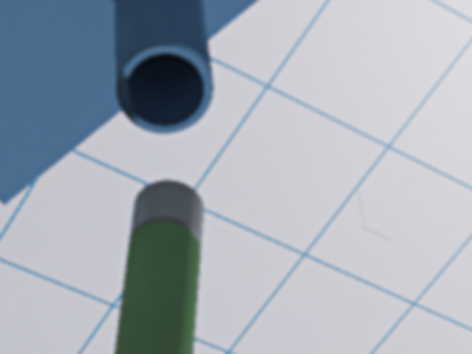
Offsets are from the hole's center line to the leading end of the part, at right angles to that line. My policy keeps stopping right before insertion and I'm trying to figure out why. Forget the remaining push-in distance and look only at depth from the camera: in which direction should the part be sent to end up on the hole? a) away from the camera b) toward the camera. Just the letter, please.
b
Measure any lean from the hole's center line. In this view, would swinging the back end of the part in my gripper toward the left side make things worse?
Yes
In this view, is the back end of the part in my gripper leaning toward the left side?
Yes
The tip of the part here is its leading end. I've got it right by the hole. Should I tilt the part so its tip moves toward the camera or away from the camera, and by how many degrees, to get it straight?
Tip away from the camera, 7°
